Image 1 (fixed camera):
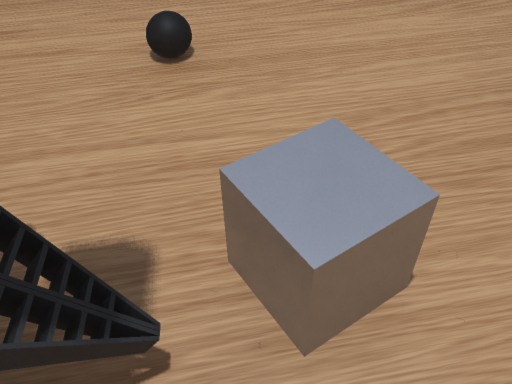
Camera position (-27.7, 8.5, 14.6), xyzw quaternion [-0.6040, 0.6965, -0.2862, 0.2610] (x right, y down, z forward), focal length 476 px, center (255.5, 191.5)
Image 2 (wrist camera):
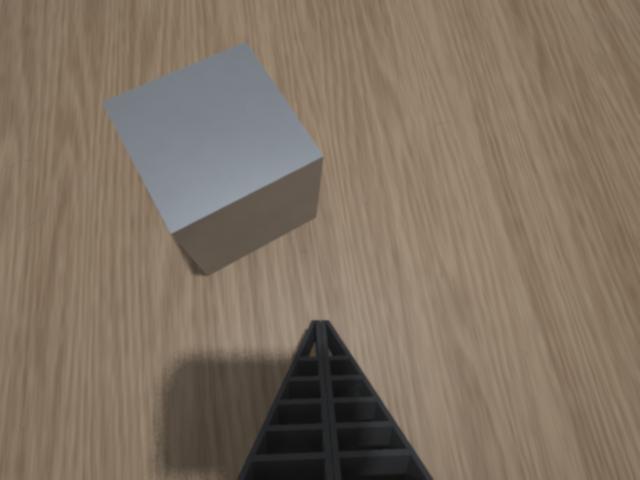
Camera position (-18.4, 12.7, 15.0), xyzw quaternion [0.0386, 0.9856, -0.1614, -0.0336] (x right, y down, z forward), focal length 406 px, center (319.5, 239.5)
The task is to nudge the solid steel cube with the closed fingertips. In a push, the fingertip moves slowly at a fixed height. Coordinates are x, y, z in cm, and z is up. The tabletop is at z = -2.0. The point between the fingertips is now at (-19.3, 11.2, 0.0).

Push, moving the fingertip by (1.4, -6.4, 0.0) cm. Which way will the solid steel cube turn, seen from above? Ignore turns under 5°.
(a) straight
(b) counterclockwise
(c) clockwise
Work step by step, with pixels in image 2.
The push goes from (319, 330) to (271, 174).
In image 2, it goes mostly up.
The center of mass is at (225, 168). Projected to the push's height, it's at (228, 176).
The push's line passes right of the center of mass.
Pushing up, right of the center of mass, turns it counterclockwise.
Answer: b

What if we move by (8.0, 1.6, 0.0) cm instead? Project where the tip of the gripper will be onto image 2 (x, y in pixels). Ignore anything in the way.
(86, 399)

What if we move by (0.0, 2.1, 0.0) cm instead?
(325, 391)

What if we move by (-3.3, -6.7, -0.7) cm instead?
(381, 169)
